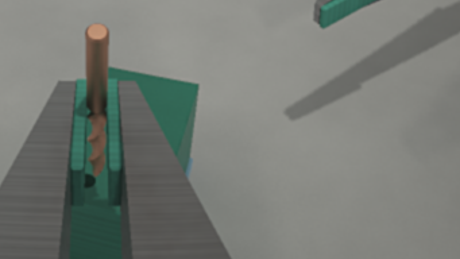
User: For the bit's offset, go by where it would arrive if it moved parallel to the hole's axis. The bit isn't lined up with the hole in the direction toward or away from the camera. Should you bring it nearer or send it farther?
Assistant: Farther

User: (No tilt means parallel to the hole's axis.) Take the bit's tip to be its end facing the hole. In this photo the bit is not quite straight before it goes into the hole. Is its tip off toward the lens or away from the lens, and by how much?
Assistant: Away from the lens, 17°

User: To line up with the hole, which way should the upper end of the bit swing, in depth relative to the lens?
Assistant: Away from the lens

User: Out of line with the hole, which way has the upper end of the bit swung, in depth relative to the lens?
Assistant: Toward the lens

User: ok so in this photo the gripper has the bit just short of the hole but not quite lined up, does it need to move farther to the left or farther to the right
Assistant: farther to the left
